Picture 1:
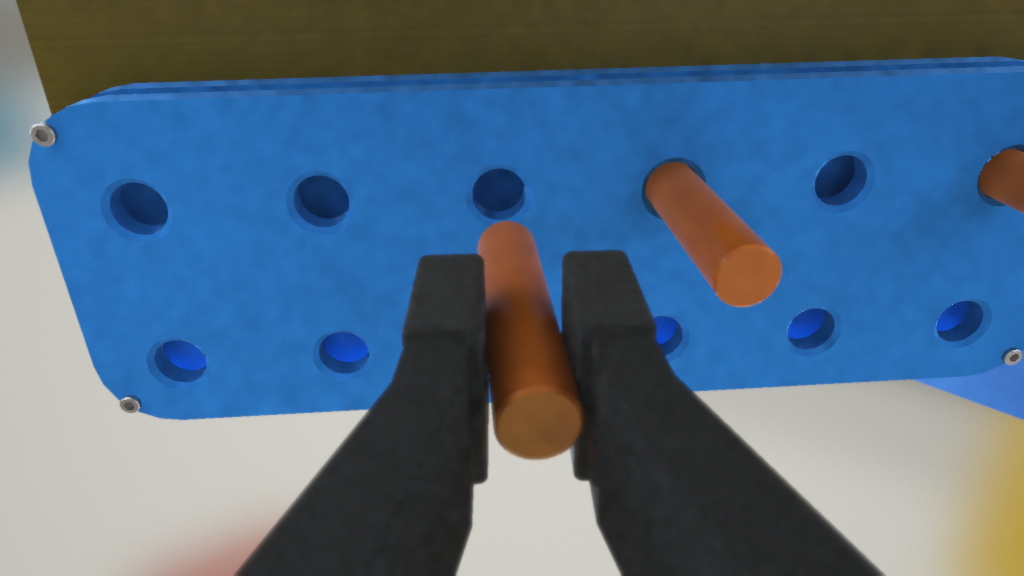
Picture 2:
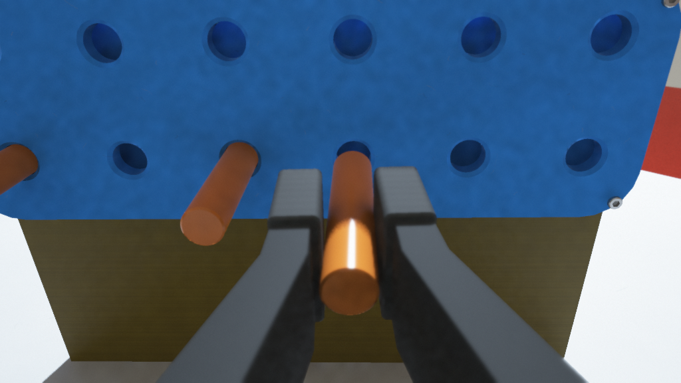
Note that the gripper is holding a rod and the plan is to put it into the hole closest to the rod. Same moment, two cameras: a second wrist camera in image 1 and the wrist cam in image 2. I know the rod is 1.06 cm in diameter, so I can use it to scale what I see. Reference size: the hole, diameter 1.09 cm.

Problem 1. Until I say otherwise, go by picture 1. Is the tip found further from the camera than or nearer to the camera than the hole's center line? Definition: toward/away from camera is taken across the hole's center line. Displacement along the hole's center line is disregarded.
Further
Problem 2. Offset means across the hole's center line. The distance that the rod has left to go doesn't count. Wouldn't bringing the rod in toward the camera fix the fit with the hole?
Yes
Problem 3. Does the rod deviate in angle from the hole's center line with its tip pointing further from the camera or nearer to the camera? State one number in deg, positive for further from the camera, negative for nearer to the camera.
1
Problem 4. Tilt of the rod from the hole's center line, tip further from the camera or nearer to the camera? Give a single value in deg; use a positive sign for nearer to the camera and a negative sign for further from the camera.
-1
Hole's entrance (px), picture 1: (499, 196)
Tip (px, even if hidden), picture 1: (506, 247)
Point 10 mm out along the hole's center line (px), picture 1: (502, 214)
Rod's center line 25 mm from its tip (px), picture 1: (518, 311)
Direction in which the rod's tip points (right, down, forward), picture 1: [-0.08, -0.44, 0.90]
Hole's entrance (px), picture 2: (353, 158)
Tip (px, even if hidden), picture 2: (352, 168)
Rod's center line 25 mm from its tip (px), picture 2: (351, 213)
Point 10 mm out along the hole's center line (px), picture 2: (353, 172)
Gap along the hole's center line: 16.4 mm
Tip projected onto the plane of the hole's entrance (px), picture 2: (352, 146)
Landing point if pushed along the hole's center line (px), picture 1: (501, 215)
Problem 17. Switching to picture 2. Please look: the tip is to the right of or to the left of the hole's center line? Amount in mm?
0.3 mm left
